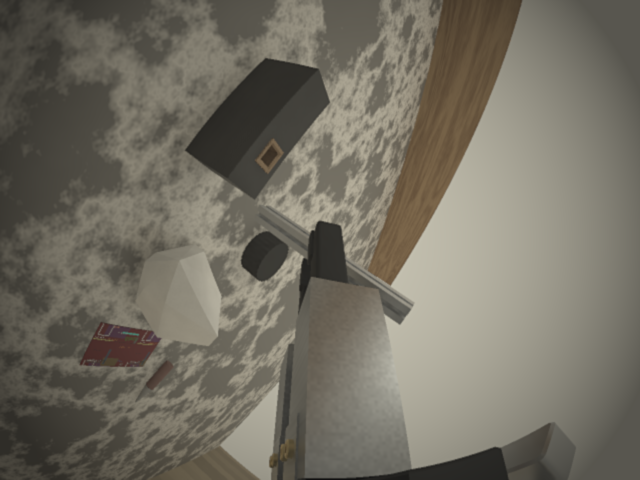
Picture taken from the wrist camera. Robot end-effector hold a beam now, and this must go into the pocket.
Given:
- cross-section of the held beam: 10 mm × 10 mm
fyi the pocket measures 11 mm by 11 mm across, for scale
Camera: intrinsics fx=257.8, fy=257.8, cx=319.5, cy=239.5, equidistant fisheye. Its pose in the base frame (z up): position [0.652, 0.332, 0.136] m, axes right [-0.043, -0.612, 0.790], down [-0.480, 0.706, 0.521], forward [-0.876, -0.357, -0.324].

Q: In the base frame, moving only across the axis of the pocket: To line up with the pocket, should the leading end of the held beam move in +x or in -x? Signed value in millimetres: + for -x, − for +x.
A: -22

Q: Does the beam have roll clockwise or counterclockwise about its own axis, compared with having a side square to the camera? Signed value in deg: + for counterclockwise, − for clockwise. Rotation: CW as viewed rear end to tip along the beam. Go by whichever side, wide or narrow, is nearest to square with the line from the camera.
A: 22.4

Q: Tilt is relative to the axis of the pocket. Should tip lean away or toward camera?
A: toward

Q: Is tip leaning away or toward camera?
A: away

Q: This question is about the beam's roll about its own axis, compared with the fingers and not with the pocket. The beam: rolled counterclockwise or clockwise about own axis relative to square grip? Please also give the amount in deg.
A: clockwise, 16.8°

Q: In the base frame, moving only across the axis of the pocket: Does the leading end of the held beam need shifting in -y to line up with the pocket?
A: yes

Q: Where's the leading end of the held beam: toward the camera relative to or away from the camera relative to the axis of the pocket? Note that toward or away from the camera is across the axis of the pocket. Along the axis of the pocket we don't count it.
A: away

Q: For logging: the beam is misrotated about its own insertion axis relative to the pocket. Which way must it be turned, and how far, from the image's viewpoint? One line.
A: clockwise 22.6 degrees

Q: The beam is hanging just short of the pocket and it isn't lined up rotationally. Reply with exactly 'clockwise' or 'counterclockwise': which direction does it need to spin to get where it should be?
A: clockwise

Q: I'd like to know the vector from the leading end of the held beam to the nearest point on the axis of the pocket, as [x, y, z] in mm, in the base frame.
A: [22.0, -24.9, 0.0]

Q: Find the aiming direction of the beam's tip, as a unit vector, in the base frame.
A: [-0.06, -0.03, -1.00]

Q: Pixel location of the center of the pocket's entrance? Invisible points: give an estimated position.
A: x=270, y=156

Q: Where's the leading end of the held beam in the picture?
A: x=261, y=212

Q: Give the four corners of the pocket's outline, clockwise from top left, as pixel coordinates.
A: x=272, y=145, x=279, y=154, x=269, y=168, x=261, y=159

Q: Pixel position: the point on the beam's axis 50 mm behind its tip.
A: x=323, y=256

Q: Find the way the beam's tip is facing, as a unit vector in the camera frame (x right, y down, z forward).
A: [-0.76, -0.51, 0.39]

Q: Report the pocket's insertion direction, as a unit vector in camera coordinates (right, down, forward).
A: [-0.79, -0.52, 0.32]

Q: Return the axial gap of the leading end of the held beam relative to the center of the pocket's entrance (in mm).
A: 10 mm

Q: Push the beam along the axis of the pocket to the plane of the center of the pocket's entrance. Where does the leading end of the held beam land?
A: x=250, y=204

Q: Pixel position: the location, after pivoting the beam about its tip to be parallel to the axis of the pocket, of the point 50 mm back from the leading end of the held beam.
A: x=326, y=256

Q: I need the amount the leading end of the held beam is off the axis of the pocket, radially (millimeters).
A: 33 mm
